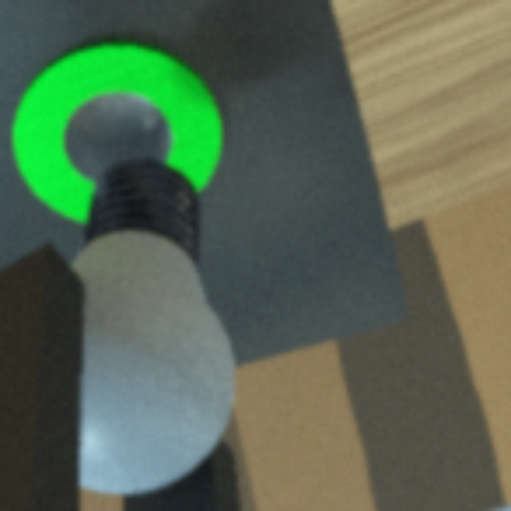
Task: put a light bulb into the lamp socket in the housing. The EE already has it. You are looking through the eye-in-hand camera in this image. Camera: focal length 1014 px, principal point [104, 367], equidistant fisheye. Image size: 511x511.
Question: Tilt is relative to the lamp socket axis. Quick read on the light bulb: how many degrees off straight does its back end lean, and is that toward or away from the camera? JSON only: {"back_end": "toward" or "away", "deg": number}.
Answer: {"back_end": "away", "deg": 7}

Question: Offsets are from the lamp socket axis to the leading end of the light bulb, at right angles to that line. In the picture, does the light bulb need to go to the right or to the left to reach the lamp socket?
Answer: It needs to go to the left.

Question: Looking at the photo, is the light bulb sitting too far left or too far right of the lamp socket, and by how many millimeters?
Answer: Too far right, 3.4 mm

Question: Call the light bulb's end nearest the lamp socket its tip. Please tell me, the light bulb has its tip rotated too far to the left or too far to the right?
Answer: Too far to the right.

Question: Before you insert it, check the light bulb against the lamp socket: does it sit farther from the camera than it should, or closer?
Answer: Closer
